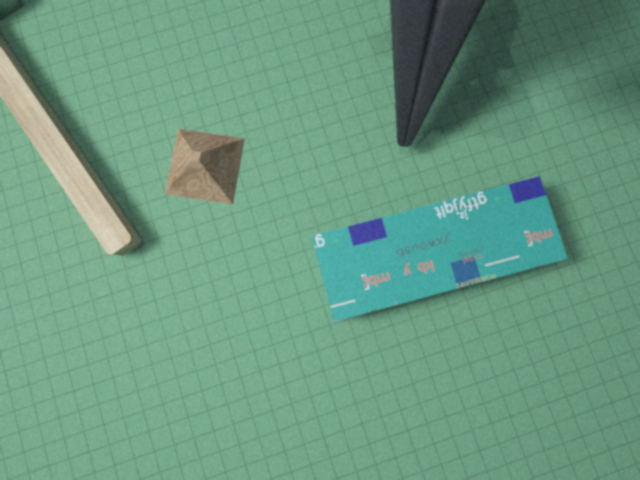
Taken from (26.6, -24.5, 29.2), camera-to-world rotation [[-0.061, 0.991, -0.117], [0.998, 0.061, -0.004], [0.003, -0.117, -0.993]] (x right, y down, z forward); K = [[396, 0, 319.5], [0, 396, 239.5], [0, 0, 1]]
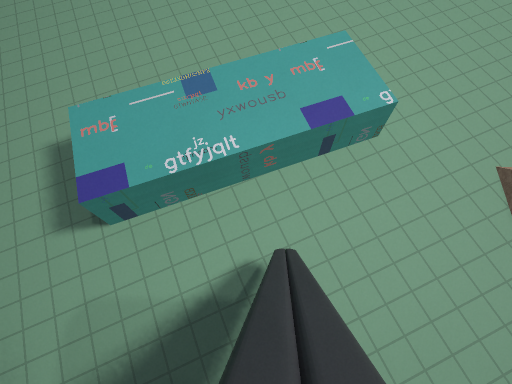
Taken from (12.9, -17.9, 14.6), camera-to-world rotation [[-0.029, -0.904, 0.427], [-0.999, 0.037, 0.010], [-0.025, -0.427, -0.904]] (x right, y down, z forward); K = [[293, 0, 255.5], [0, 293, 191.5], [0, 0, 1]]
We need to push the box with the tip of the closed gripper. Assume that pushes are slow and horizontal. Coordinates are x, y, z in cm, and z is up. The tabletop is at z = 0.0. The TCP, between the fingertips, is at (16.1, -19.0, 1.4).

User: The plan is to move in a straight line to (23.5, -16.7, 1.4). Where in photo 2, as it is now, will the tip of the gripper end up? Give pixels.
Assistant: (235, 122)

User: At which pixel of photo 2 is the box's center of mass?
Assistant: (233, 122)

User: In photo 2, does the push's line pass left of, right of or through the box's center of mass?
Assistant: Through it

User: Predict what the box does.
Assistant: It slides along with almost no turn.
